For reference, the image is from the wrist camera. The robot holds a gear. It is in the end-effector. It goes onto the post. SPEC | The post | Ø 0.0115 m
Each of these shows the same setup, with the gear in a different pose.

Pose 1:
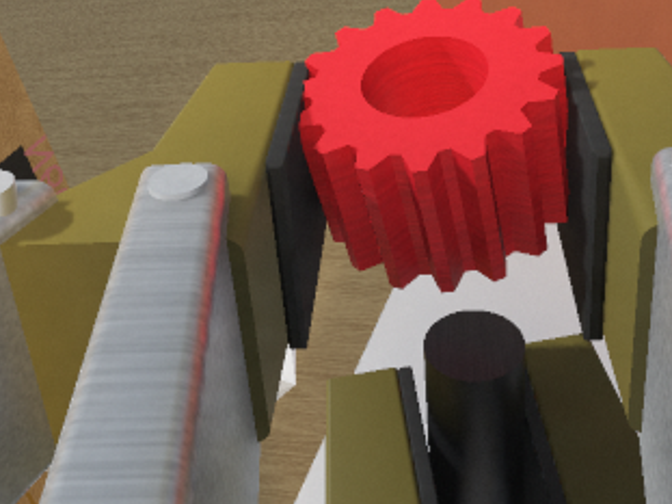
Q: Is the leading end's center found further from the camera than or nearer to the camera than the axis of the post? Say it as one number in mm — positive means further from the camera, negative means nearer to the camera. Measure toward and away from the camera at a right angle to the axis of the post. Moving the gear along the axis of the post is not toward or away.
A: 4
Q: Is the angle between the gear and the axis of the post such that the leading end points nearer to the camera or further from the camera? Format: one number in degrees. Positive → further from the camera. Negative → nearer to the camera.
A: 12
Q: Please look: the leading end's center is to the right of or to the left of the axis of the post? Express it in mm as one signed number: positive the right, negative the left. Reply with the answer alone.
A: -2

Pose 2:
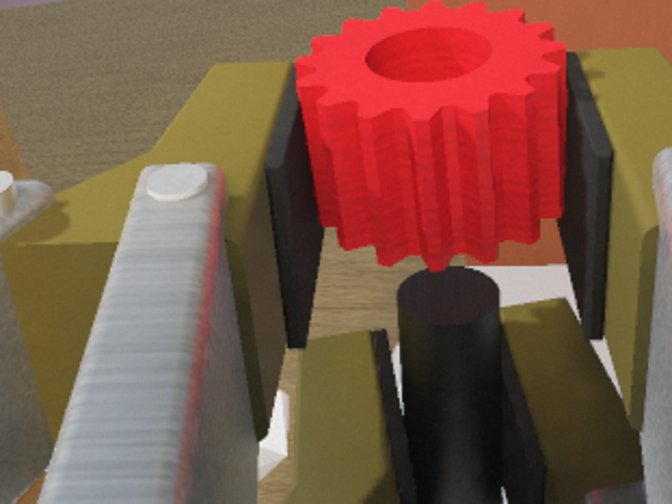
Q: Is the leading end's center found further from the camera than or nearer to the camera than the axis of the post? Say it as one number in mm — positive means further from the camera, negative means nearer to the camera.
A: 2
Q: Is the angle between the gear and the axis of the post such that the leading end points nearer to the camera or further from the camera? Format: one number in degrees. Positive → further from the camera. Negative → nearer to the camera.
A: 6
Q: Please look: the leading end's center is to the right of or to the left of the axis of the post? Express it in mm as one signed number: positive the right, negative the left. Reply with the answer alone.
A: 0

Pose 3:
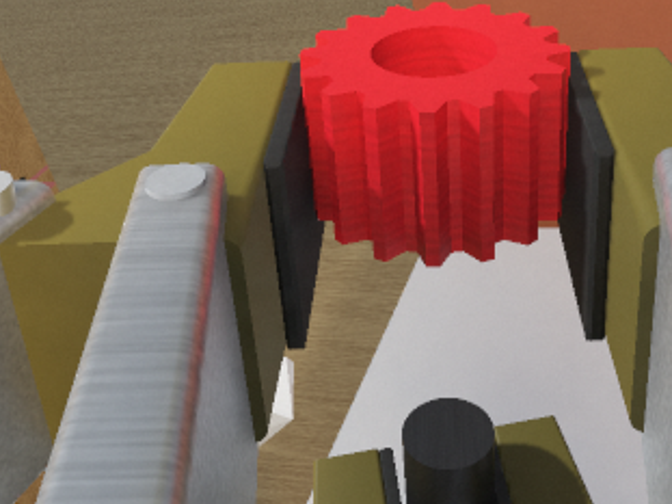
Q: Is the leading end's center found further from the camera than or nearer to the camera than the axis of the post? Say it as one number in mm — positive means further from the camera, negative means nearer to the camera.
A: 0
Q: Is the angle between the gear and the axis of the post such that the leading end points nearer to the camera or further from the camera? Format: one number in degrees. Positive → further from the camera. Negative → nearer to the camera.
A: 0
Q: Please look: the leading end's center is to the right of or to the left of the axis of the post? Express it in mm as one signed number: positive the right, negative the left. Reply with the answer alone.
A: 0
